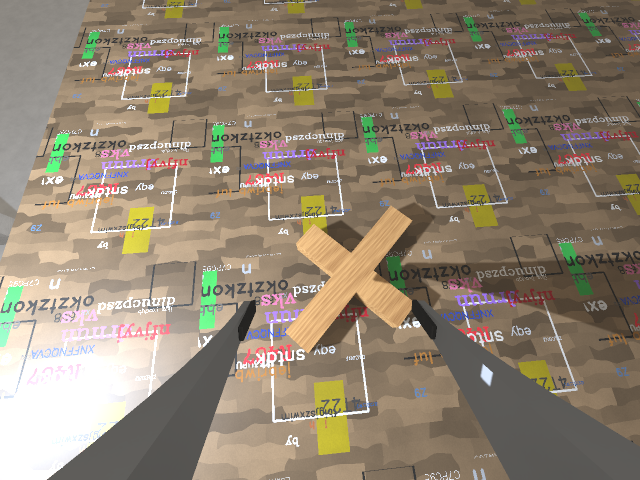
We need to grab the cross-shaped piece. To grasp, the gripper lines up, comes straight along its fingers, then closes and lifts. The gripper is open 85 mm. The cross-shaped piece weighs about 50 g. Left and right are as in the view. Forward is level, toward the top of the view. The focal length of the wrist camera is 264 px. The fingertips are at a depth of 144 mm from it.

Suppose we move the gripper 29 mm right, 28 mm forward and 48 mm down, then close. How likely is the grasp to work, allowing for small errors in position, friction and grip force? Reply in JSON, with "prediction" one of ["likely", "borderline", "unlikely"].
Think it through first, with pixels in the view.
Open fingertips: (311, 274) and (423, 274)
Their height above the table: 24 mm
Way in: clear.
Between the pads: nothing. They close 6 mm short of it.
Answer: {"prediction": "unlikely"}

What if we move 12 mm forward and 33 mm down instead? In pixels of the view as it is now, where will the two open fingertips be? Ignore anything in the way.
(267, 292) and (393, 291)

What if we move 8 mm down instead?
(258, 307) and (407, 306)
